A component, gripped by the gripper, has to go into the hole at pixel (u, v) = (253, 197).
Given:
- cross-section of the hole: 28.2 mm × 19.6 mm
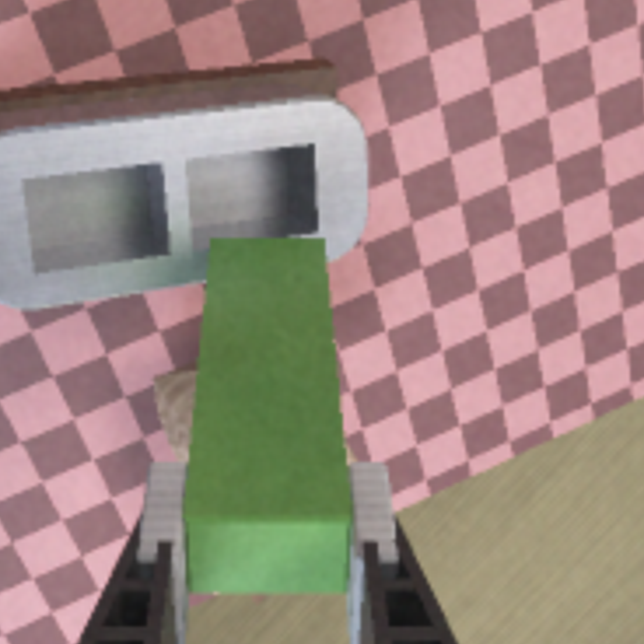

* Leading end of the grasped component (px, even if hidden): x=267, y=267
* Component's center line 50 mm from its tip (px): x=267, y=411
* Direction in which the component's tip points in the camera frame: [0.00, -0.49, 0.87]
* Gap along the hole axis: 6 mm
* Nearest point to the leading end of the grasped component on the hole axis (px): x=262, y=203
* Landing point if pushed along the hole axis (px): x=259, y=259
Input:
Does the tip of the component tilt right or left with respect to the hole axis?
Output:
Right
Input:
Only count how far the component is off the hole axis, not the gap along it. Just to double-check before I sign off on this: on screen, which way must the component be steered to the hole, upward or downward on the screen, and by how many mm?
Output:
Upward, 14 mm
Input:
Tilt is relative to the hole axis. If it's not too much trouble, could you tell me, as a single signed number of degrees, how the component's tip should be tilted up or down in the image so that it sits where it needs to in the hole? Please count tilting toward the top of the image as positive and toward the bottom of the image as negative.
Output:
-13°
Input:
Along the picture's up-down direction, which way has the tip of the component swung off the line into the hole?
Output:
Upward
